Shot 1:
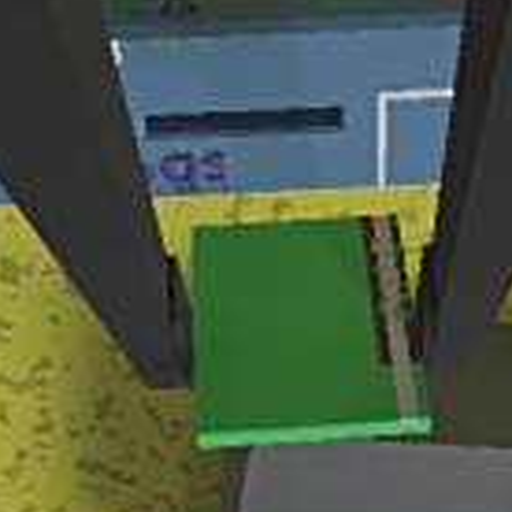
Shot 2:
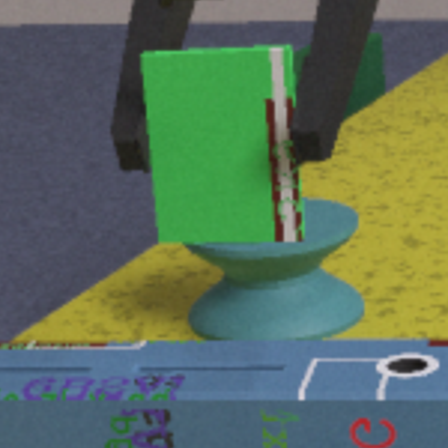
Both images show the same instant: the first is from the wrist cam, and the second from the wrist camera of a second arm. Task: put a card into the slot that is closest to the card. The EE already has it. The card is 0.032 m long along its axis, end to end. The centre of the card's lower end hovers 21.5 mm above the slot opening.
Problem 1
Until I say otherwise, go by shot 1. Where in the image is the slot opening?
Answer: x=242, y=123
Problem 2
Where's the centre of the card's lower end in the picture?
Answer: x=295, y=225
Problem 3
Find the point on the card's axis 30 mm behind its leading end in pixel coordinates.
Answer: x=312, y=419
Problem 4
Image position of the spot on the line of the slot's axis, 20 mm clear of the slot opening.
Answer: x=246, y=228
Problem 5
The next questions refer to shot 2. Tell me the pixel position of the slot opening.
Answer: x=207, y=366
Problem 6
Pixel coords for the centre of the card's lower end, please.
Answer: x=231, y=241
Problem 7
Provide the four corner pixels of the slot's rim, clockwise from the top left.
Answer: x=139, y=363, x=282, y=363, x=279, y=369, x=134, y=369
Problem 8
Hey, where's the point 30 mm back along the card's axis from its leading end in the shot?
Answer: x=216, y=62
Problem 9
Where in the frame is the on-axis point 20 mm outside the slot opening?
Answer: x=196, y=253
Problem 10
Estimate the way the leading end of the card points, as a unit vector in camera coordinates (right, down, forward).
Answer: [0.10, 0.95, 0.30]
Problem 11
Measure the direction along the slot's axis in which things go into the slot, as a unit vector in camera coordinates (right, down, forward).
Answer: [0.11, 0.95, 0.29]
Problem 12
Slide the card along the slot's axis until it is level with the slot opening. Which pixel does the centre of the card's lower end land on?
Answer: x=242, y=363
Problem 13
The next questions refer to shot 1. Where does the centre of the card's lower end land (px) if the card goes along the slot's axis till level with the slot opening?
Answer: x=287, y=112
